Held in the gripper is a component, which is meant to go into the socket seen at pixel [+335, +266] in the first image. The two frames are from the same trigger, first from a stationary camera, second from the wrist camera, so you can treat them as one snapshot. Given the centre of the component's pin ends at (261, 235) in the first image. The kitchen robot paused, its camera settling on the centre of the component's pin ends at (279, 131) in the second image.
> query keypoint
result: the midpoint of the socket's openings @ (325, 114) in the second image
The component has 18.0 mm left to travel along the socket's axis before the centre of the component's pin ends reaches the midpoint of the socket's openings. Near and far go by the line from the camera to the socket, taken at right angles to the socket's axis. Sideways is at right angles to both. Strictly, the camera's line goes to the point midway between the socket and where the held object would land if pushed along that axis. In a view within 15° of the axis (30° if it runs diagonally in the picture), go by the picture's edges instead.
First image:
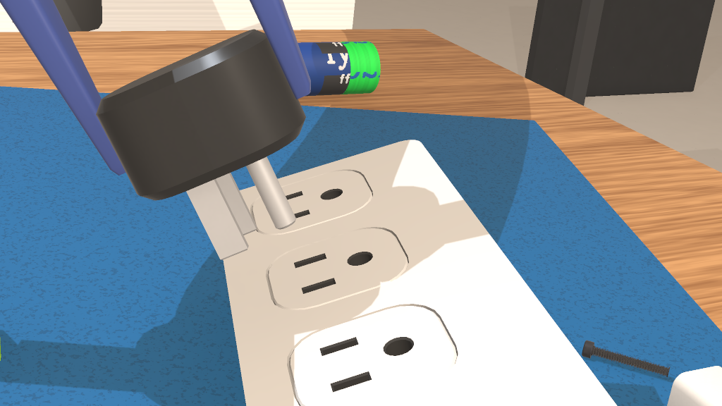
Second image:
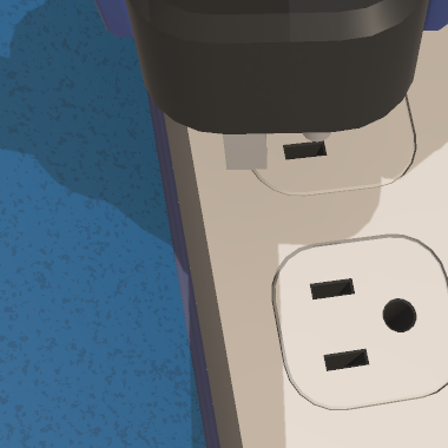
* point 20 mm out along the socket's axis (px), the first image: (313, 190)
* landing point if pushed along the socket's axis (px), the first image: (284, 305)
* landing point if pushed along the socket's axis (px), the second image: (262, 175)
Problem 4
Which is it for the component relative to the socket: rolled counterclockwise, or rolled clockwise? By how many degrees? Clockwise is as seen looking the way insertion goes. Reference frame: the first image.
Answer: clockwise, 10°
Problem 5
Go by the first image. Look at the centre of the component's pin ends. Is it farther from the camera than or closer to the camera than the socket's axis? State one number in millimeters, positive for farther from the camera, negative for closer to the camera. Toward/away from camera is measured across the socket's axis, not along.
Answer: -10.2
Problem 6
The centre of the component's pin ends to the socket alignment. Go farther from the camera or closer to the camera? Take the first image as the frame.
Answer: farther
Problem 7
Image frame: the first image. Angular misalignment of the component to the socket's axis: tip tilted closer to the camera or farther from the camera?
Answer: closer
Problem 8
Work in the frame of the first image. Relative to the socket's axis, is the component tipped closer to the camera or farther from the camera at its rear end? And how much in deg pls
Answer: farther, 11°
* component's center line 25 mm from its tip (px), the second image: (277, 22)
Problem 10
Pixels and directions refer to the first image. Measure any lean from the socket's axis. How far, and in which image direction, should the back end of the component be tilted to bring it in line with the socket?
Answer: 8° to the right
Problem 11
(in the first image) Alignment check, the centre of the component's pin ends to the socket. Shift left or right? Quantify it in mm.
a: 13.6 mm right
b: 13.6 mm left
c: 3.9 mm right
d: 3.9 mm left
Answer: a
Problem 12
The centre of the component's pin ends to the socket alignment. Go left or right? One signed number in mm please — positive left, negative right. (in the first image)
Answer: -13.6
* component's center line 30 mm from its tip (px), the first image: (199, 107)
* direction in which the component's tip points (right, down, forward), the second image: [0.03, 0.38, 0.93]
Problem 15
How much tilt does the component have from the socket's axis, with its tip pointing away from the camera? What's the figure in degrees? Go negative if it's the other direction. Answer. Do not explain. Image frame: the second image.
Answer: -5
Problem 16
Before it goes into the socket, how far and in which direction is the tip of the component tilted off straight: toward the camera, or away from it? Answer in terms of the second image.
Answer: 5° toward the camera
